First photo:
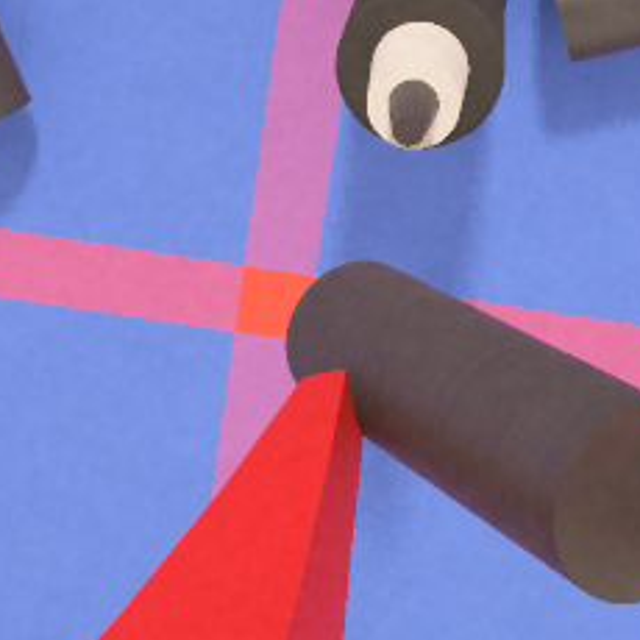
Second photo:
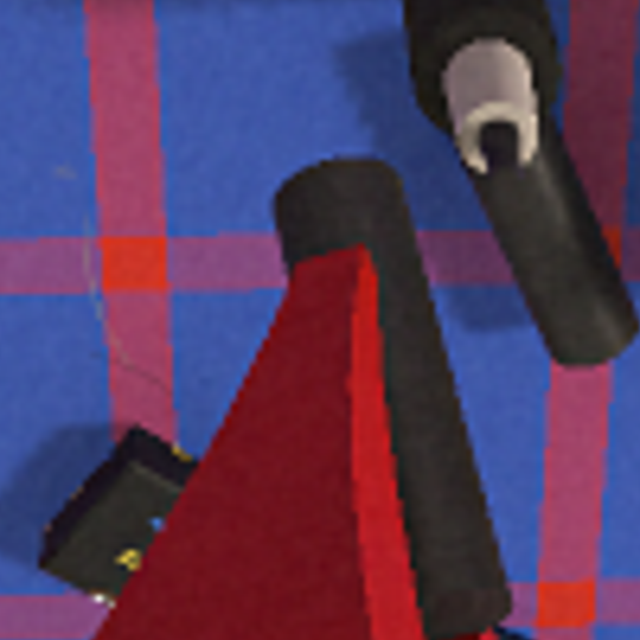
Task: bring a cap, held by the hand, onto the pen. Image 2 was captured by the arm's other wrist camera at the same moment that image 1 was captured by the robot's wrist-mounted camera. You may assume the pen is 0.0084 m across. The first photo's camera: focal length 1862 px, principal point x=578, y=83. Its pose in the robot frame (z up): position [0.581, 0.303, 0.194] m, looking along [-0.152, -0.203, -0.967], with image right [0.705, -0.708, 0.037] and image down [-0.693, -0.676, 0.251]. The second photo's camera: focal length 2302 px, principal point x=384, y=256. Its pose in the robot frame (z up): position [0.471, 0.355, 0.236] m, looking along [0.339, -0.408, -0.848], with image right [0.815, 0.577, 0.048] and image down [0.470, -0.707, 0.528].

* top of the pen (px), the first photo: x=408, y=131
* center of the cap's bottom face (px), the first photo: x=356, y=335
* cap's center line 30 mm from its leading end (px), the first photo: x=547, y=448
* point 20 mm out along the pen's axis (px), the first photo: x=393, y=213
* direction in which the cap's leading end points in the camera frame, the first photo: [-0.50, -0.12, 0.86]
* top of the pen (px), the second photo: x=506, y=180
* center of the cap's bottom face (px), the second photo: x=336, y=192
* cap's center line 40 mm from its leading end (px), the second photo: x=438, y=605
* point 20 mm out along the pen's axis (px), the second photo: x=528, y=300
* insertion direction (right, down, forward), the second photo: [-0.05, -0.53, 0.85]
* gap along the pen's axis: 4 mm
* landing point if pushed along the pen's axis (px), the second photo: x=334, y=169
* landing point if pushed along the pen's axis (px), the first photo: x=360, y=315

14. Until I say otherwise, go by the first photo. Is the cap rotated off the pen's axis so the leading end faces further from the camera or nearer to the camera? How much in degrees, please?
further, 12 degrees

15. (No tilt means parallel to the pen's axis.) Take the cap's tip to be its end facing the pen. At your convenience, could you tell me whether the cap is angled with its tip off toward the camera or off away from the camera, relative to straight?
Away

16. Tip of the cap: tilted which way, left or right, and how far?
26° to the left

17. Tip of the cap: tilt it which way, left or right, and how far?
26° to the right

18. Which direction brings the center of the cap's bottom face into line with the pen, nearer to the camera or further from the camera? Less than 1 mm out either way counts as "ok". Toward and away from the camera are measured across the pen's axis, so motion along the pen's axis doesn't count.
nearer

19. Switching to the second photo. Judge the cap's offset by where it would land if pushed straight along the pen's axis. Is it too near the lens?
Yes

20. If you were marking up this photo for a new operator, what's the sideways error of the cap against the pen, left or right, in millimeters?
Left, 15 mm

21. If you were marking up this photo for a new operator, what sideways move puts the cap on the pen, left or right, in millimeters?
Right, 15 mm
